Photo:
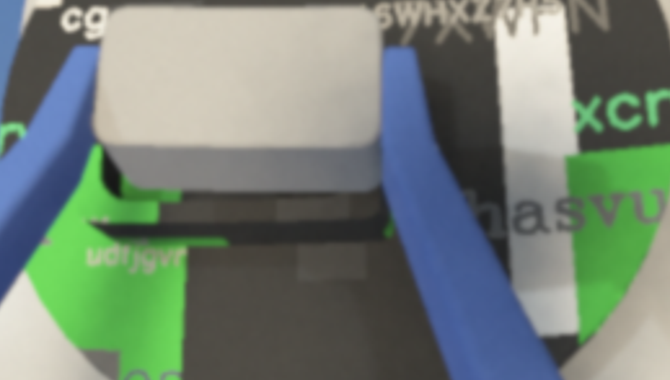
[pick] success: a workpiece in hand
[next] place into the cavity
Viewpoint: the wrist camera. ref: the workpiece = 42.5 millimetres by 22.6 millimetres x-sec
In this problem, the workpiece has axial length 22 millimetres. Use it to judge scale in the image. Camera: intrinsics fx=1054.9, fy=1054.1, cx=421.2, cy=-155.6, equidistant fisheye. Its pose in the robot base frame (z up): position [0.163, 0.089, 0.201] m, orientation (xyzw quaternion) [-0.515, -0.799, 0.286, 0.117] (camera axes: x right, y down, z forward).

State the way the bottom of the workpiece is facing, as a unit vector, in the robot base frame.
[0.07, -0.10, -0.99]
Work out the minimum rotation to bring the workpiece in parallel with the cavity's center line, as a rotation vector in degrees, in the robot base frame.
[6, 4, 0]
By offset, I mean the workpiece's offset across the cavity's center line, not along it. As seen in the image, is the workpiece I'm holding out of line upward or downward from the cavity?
downward
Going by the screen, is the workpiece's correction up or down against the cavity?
The correction is up on the screen.
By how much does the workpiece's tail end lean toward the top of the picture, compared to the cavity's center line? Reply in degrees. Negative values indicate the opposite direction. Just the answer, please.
1
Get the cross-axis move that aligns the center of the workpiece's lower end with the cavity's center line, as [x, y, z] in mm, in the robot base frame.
[-0.3, -10.0, 0.0]
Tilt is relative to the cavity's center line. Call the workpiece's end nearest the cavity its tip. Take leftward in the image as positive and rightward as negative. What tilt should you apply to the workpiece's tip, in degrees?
-7°
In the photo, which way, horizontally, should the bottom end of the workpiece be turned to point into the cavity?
Right
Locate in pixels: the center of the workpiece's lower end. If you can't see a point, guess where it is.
(255, 127)
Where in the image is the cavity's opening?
(226, 127)
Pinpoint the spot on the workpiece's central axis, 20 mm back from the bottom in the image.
(238, 78)
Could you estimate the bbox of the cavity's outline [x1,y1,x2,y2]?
[100, 52, 357, 201]
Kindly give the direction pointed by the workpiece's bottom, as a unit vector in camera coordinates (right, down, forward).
[-0.02, 0.59, 0.80]
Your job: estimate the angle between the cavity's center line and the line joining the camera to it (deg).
26°
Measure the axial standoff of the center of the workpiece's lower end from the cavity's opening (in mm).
12 mm
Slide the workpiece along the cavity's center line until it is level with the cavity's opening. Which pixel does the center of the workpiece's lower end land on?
(272, 151)
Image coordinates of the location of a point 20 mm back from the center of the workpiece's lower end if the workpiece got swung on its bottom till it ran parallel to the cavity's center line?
(221, 80)
